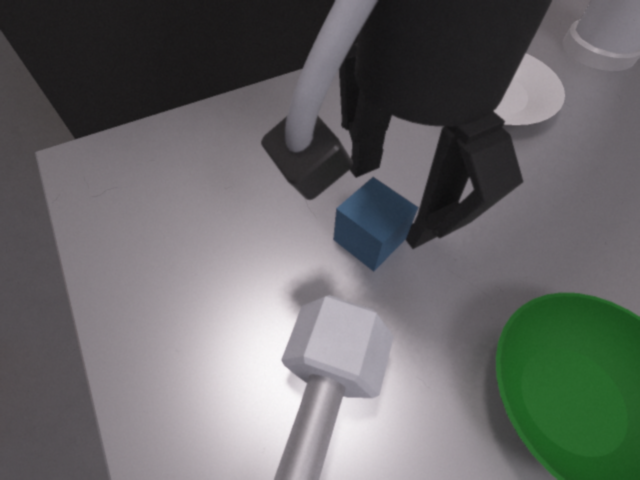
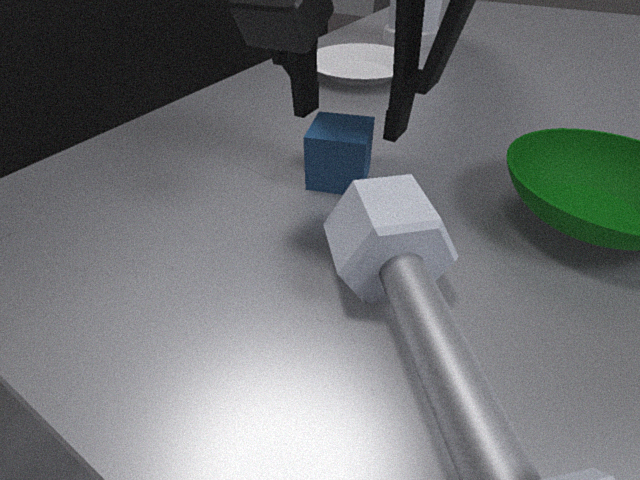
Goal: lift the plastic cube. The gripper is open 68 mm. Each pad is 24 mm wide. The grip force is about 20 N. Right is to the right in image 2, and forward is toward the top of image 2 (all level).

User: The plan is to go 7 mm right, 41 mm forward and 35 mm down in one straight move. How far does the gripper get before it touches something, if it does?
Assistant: All the way
